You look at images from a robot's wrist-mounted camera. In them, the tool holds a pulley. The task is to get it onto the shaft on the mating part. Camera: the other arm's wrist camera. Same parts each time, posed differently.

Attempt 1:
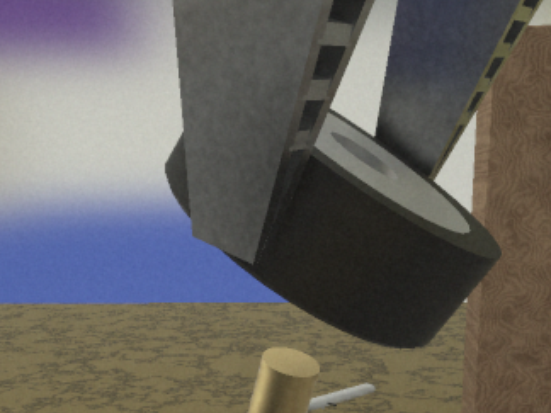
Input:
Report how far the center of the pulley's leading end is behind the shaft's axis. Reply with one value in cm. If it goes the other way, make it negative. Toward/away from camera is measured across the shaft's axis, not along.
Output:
+0.19
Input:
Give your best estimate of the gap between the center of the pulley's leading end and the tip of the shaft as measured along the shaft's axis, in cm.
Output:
1.71

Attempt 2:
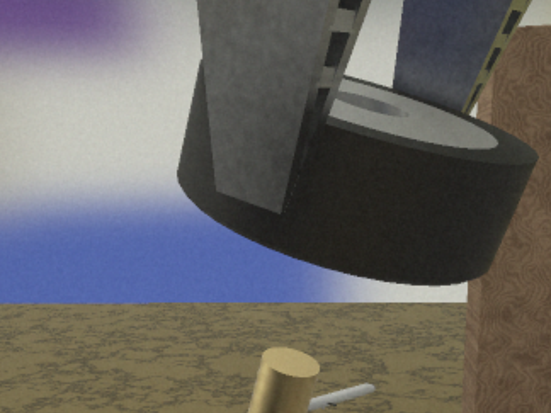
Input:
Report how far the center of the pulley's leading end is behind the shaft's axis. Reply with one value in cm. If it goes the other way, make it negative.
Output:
+0.23
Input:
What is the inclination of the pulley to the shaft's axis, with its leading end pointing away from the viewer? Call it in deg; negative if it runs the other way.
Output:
+1
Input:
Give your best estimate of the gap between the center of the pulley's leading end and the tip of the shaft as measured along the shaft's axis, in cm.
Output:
2.28
